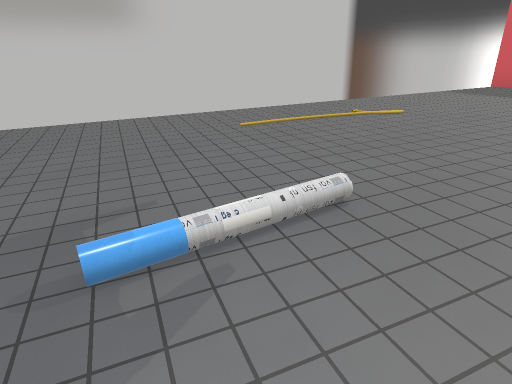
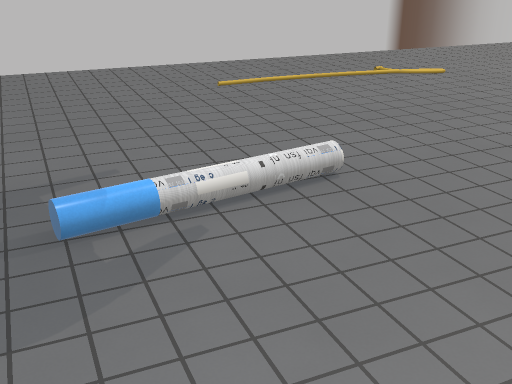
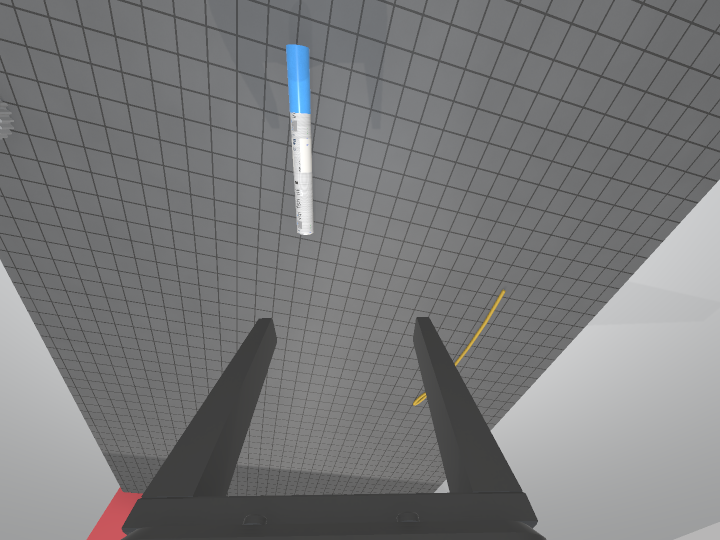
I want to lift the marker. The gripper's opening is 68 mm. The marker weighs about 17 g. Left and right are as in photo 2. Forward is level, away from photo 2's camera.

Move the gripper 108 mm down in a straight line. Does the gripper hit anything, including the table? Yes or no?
No
